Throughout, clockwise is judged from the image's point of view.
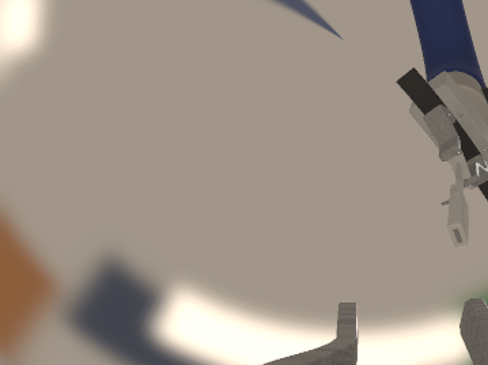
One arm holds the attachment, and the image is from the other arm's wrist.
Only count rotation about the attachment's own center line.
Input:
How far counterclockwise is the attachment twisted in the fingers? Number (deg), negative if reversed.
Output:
-14
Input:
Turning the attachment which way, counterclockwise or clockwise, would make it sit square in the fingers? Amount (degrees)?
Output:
Counterclockwise, 14°
